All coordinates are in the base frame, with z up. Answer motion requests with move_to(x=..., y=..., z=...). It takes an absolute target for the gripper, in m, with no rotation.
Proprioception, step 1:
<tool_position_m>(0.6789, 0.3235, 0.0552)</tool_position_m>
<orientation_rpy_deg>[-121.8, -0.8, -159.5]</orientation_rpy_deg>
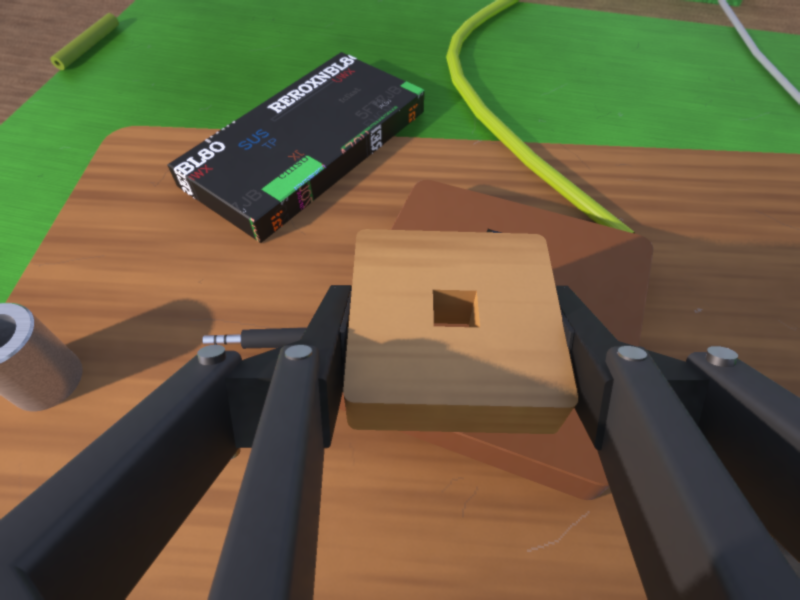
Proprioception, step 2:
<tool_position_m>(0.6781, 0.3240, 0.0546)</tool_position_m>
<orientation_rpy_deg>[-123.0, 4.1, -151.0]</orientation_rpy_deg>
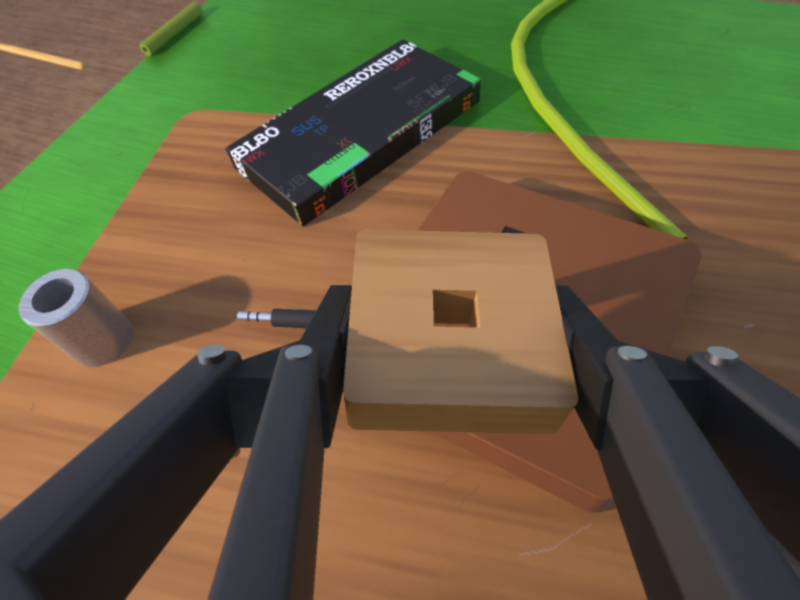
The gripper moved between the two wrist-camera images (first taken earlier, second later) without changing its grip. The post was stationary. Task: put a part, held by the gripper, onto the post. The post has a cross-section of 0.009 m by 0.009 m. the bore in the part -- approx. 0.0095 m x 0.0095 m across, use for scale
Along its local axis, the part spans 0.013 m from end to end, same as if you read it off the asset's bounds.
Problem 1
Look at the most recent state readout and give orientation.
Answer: [-123.0, 4.1, -151.0]

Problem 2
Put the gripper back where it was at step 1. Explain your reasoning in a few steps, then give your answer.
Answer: Now at (0.6781, 0.3240, 0.0546)
Move by (0.0008, -0.0005, 0.0006)
x: 0.6781 + 0.0008 = 0.6789
y: 0.3240 - 0.0005 = 0.3235
z: 0.0546 + 0.0006 = 0.0552
Answer: move_to(x=0.6789, y=0.3235, z=0.0552)

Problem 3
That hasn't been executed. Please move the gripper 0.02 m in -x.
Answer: move_to(x=0.6581, y=0.3240, z=0.0546)
